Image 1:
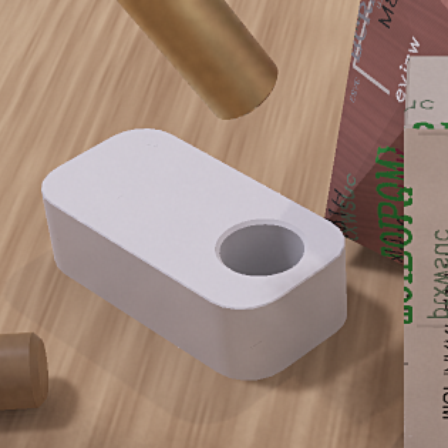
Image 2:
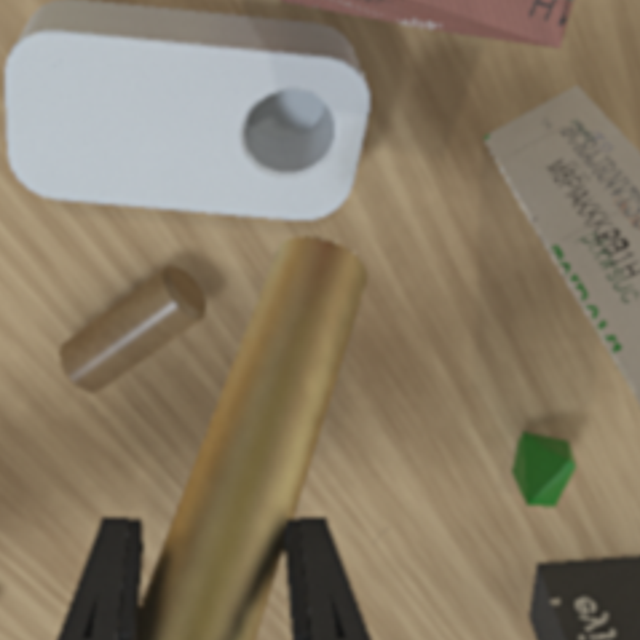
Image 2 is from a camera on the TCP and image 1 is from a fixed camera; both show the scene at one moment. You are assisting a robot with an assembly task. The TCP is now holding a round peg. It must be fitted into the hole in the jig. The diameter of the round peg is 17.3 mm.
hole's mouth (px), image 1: (261, 246)
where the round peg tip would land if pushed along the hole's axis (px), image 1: (260, 258)
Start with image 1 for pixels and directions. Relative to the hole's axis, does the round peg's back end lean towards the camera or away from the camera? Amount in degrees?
3 deg towards
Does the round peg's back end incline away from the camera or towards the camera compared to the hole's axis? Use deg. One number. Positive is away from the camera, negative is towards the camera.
-3
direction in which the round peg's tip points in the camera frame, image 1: [0.51, 0.54, 0.67]
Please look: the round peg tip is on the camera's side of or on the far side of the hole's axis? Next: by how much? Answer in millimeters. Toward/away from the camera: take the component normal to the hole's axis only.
4.6 mm to the camera's side
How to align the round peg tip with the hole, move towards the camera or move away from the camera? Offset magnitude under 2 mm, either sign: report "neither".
away
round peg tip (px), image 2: (322, 263)
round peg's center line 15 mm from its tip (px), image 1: (207, 43)
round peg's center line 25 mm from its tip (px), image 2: (280, 382)
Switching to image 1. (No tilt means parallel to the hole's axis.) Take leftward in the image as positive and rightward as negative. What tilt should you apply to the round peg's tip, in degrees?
31°
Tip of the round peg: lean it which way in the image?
Left
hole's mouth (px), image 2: (289, 134)
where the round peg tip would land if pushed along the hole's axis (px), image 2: (300, 149)
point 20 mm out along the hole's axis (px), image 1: (256, 178)
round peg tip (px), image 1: (247, 92)
